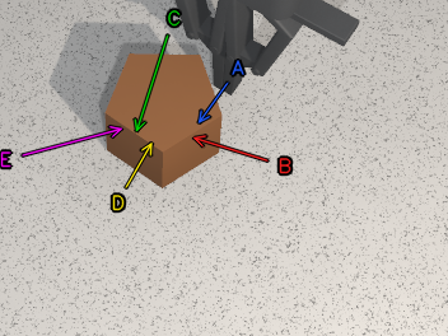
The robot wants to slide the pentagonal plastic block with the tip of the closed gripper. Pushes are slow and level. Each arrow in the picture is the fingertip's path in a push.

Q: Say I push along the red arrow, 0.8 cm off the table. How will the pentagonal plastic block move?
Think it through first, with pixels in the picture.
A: The push goes from [267, 160] to [194, 138].
In the picture, it goes mostly left.
The center of mass is at [163, 116]. Projected to the push's height, it's at [163, 128].
The push's line passes through the center of mass.
Pushing left, through the center of mass, slides it with almost no turn.
Answer: It slides along with almost no turn.
